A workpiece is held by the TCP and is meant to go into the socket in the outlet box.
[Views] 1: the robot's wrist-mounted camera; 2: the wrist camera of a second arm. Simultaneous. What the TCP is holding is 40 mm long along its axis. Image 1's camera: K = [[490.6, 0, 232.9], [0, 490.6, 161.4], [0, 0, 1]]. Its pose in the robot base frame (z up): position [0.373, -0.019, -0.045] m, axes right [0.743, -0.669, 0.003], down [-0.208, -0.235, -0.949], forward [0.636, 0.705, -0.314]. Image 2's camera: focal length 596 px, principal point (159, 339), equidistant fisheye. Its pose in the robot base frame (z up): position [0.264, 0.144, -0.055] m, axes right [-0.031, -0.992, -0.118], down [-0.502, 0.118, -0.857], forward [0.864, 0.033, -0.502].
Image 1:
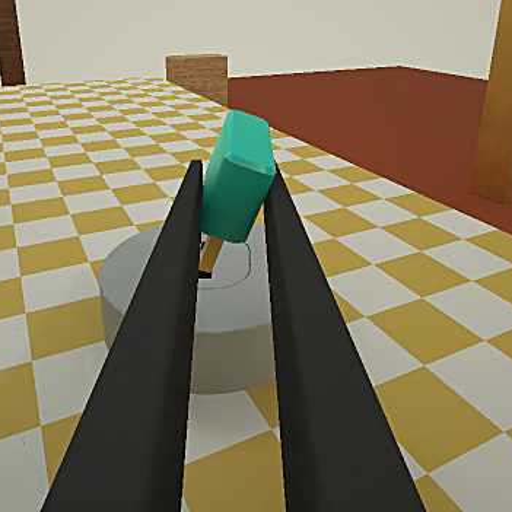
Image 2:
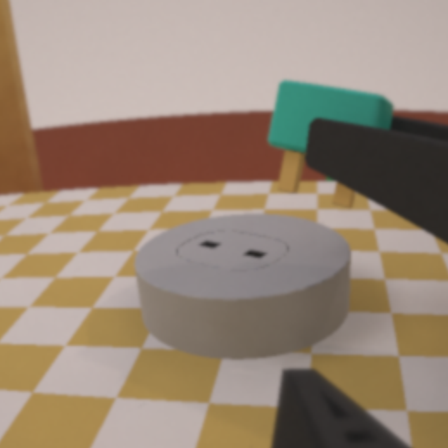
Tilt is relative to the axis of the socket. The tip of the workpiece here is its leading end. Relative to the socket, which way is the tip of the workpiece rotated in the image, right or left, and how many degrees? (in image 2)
Left, 15 degrees
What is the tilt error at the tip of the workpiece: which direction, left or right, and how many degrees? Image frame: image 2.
Left, 15°
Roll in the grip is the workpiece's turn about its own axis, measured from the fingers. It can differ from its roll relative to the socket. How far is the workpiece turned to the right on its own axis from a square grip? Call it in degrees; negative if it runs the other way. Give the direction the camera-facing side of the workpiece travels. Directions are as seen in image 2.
-1
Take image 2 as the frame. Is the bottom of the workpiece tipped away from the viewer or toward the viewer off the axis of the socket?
toward
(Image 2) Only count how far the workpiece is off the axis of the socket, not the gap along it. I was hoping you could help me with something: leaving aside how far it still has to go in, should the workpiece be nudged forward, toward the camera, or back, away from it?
back
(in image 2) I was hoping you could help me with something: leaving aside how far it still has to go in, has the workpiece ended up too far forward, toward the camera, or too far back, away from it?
forward
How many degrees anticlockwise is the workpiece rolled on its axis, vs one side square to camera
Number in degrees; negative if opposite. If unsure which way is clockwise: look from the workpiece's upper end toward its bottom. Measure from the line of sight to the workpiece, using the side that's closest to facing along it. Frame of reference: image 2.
-24
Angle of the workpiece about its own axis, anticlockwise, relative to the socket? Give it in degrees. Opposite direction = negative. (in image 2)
+1
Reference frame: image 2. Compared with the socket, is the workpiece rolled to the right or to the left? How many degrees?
1° right
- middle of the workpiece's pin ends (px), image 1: (207, 245)
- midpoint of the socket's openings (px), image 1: (206, 258)
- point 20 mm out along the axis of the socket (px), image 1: (205, 213)
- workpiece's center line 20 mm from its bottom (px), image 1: (227, 192)
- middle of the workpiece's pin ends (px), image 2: (314, 198)
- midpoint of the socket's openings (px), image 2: (232, 249)
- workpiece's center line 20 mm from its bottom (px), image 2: (325, 144)
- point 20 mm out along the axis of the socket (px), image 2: (228, 201)
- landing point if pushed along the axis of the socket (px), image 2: (315, 263)
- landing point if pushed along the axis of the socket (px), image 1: (208, 311)
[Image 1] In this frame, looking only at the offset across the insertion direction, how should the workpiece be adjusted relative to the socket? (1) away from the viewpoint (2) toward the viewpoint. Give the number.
1
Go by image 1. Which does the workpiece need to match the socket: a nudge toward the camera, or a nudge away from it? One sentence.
It needs a nudge away from the camera.
